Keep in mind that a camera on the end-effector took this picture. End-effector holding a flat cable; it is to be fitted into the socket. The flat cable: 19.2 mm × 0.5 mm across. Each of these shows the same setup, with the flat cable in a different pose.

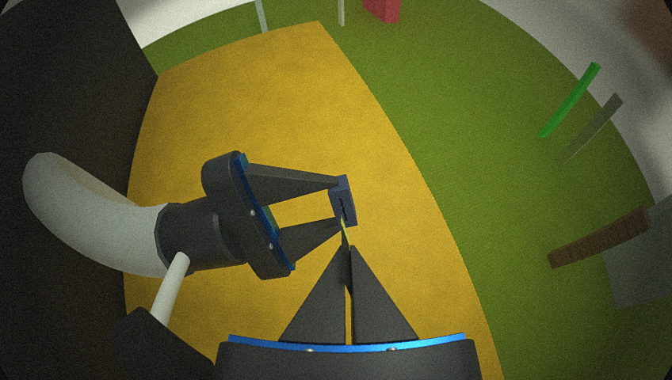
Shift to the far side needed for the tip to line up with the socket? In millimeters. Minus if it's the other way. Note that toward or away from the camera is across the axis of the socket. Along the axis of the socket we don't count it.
-5
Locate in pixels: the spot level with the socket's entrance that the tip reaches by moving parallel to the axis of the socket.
(344, 215)
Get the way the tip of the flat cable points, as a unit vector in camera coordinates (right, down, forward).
[0.01, -0.48, 0.88]
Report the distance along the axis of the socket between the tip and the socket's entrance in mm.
12 mm

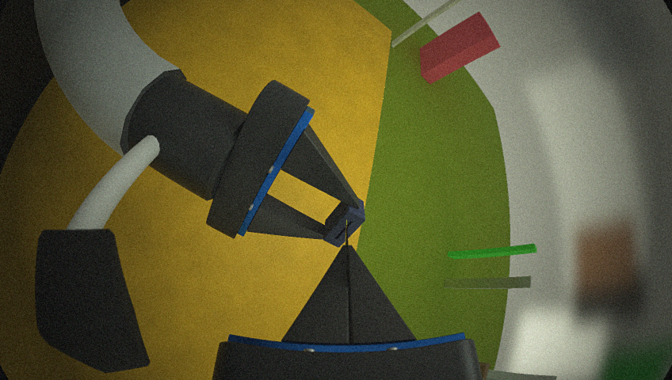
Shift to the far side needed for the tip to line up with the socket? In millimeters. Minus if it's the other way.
3
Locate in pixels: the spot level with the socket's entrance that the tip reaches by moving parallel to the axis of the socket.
(345, 227)
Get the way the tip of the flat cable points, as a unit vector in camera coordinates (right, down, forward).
[0.01, -0.36, 0.93]
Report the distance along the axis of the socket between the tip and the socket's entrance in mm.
2 mm

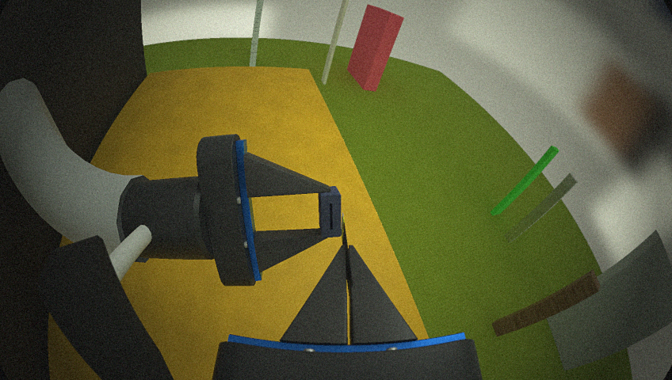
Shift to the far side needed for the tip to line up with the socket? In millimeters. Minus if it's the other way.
-2
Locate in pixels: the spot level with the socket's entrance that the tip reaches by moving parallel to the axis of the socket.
(339, 217)
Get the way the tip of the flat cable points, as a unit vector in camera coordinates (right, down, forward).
[-0.07, -0.57, 0.82]
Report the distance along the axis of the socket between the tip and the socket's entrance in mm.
11 mm

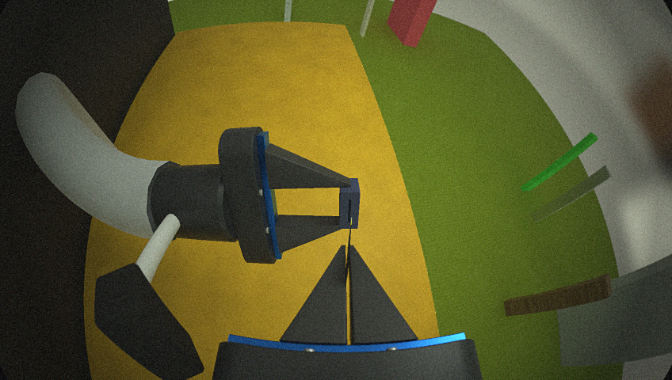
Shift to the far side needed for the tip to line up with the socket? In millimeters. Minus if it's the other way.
-4
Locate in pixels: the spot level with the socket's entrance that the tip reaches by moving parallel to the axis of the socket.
(349, 215)
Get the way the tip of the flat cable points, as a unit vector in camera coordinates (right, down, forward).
[0.09, -0.39, 0.92]
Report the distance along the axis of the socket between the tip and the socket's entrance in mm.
17 mm

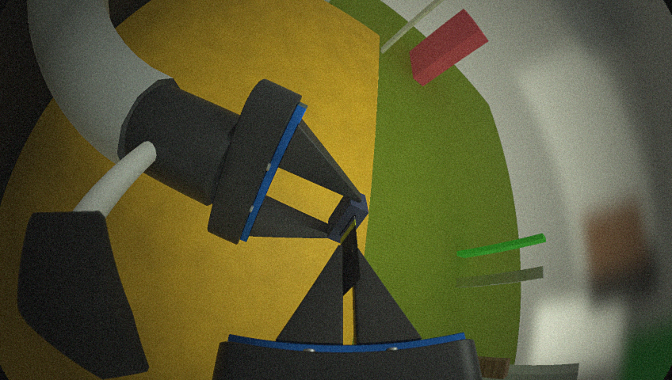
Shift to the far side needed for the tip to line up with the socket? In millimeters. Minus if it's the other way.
0
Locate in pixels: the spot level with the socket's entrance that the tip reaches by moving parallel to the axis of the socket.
(347, 225)
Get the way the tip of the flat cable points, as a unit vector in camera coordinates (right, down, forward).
[0.01, -0.48, 0.88]
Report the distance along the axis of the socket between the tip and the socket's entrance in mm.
0 mm

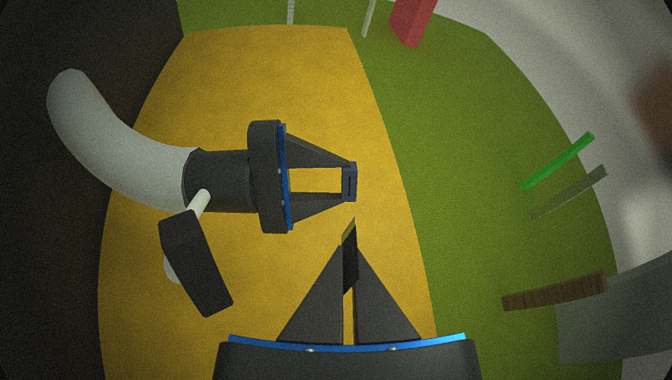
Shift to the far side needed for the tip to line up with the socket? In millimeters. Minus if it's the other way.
4
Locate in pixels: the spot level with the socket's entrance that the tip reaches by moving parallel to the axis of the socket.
(346, 182)
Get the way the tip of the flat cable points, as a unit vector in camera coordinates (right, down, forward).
[0.02, -0.48, 0.88]
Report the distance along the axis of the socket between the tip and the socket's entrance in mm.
66 mm

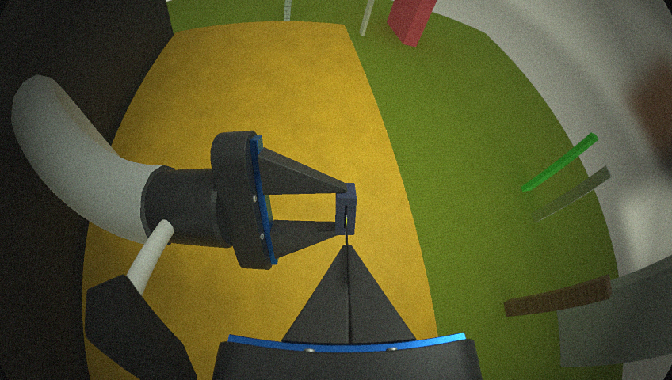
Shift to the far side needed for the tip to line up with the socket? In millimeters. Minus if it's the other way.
0
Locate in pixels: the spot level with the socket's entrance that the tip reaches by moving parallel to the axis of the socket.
(345, 217)
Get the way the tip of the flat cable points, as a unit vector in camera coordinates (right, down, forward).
[0.01, -0.48, 0.88]
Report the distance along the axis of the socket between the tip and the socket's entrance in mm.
10 mm

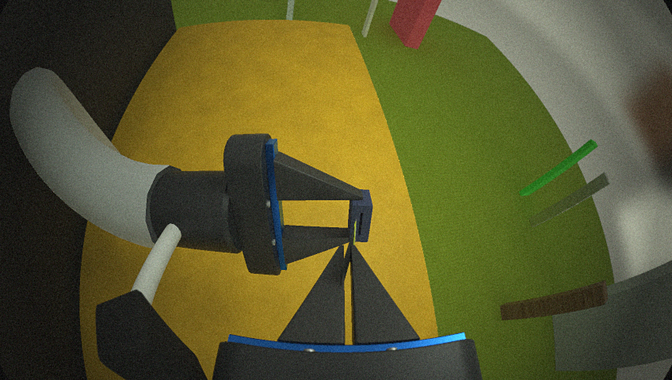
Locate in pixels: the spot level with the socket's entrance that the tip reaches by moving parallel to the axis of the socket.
(355, 225)
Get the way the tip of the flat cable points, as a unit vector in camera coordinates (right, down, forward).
[0.21, -0.32, 0.92]
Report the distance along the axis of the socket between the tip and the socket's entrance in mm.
6 mm
